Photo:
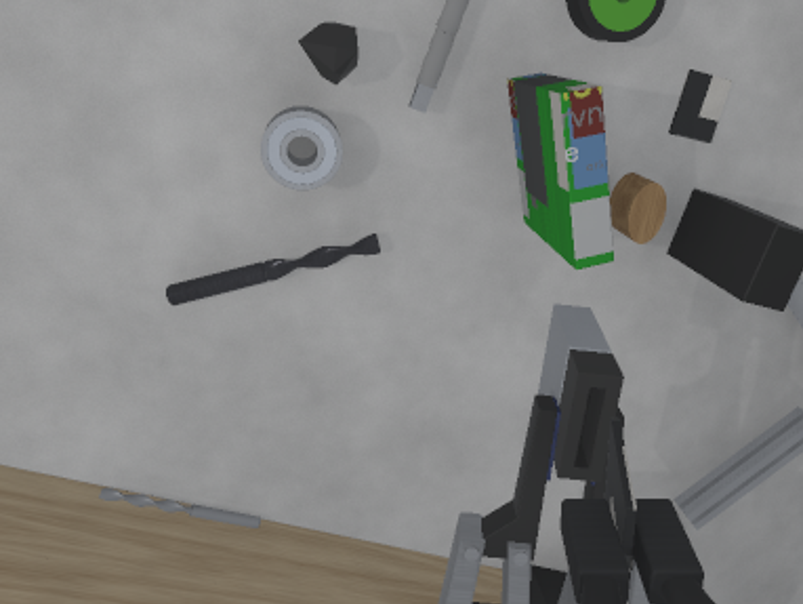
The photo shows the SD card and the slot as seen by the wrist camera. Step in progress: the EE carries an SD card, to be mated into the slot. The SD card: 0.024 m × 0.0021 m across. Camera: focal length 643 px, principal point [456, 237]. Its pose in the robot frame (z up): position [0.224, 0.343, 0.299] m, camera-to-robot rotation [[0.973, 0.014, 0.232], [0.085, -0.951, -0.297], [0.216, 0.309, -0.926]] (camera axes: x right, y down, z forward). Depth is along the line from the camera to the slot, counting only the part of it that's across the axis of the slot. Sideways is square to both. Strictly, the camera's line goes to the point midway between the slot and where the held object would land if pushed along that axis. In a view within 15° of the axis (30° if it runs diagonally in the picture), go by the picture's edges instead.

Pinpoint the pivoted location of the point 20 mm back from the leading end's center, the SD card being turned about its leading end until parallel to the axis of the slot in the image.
[632, 519]
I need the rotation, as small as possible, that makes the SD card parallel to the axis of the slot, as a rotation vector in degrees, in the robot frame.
[1, 8, 0]
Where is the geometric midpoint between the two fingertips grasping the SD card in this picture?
[615, 513]
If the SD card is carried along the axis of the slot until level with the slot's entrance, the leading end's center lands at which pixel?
[594, 411]
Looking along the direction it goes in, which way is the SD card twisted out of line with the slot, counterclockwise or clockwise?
It's twisted 6.7° counterclockwise out of line.
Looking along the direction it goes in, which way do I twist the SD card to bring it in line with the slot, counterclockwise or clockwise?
Twist it 6.7° clockwise.
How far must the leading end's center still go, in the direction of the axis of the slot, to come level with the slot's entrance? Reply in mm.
21.3 mm
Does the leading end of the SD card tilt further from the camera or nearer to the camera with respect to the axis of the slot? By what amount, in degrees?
3.9 deg further
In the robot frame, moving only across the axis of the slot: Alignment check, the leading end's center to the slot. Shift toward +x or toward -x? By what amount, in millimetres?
0.2 mm -x
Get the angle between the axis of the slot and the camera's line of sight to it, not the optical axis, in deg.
36.0
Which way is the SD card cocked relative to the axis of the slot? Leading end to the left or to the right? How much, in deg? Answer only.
6.9 deg right
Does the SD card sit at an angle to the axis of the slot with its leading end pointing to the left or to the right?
Right
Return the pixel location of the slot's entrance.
[590, 429]
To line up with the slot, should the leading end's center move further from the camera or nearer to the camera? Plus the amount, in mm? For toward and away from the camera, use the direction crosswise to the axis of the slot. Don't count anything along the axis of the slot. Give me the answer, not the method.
5.2 mm further
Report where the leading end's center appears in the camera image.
[611, 460]
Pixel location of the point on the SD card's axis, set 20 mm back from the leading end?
[620, 516]
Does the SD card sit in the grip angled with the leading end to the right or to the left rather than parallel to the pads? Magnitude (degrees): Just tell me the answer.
7.8 deg right
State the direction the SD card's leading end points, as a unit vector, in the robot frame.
[0.35, 0.00, -0.94]
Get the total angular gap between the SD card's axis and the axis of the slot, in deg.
7.9
